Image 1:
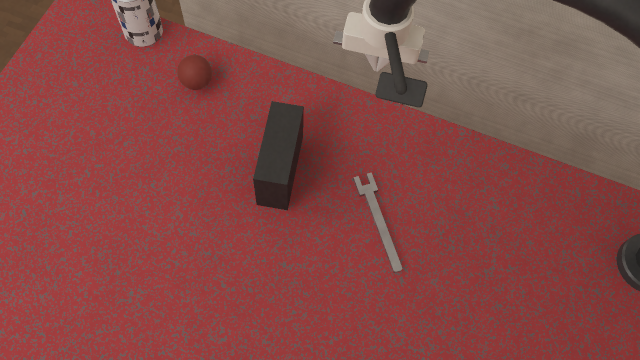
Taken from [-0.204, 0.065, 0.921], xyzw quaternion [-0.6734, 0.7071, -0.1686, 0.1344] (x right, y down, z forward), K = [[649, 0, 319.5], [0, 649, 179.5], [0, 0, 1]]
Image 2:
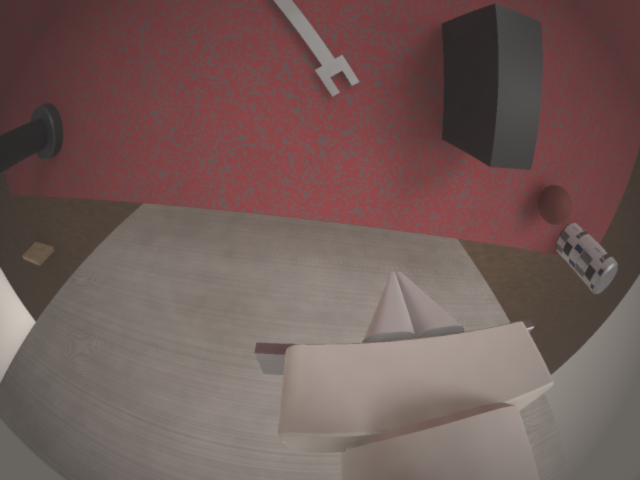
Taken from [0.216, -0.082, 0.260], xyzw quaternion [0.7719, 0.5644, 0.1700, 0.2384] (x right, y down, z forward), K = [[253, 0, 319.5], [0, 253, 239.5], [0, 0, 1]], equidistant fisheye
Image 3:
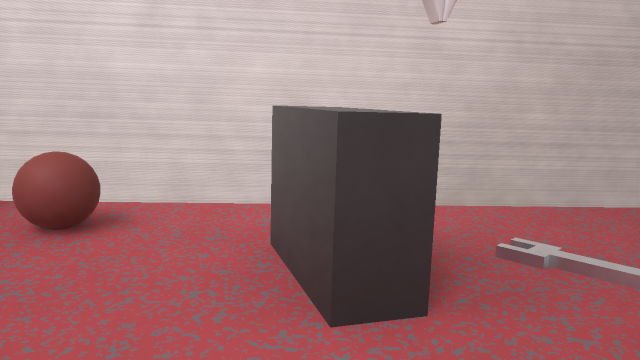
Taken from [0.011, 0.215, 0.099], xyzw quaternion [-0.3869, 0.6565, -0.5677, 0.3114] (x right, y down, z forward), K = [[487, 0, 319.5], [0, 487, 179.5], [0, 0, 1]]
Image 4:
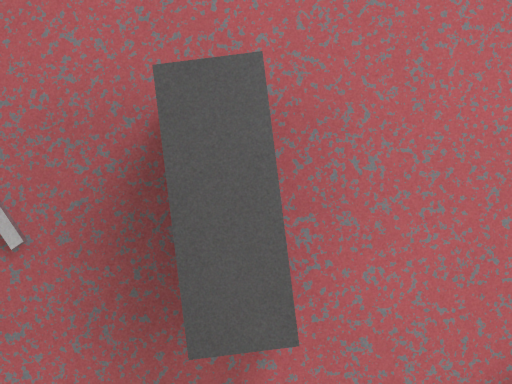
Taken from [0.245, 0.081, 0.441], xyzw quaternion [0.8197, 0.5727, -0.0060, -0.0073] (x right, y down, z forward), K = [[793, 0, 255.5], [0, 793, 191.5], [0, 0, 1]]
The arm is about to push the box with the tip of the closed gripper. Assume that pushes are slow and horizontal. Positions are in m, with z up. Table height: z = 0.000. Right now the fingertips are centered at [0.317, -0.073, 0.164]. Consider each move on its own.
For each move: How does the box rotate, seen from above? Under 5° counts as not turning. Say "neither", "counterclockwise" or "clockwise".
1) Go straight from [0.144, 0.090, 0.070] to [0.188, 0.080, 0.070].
neither
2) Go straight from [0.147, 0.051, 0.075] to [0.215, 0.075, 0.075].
clockwise
